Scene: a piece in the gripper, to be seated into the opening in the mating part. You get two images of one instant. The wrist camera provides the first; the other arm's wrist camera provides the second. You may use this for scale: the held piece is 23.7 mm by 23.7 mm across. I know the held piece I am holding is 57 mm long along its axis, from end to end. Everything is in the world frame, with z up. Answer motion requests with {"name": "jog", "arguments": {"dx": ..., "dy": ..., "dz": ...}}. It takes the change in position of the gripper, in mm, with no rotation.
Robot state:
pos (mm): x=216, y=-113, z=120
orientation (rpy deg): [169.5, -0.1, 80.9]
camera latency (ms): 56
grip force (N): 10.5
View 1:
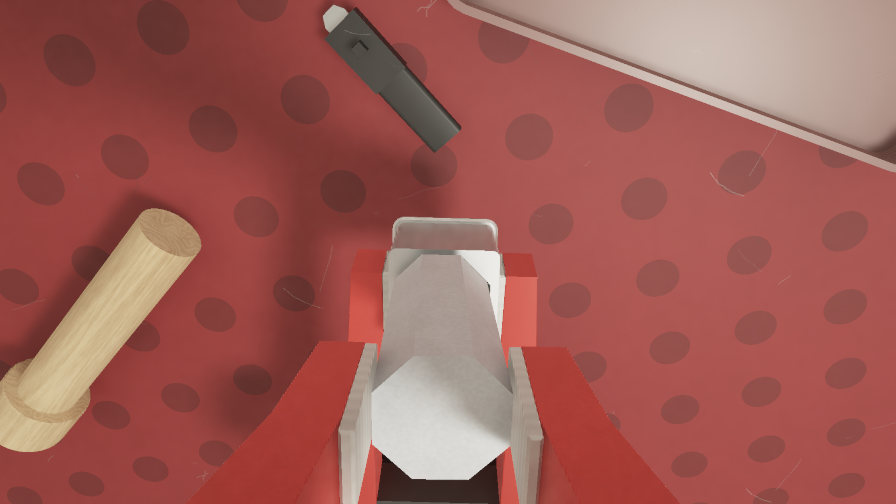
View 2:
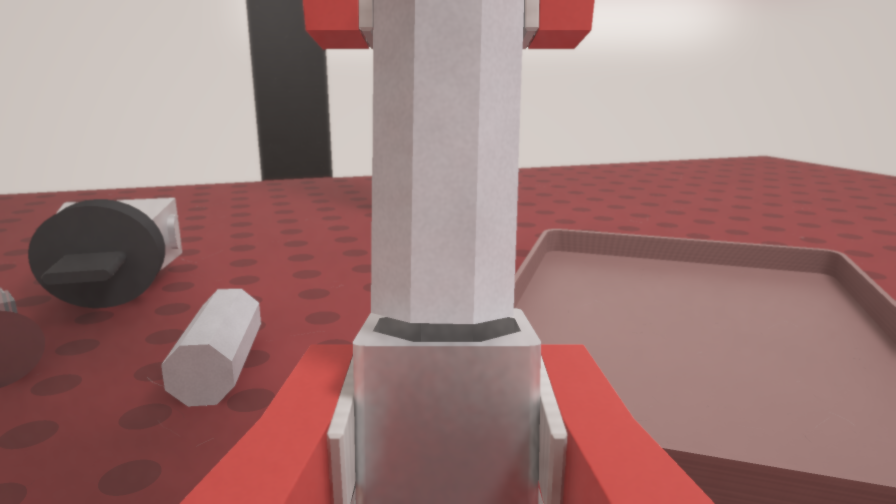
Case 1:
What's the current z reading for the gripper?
120
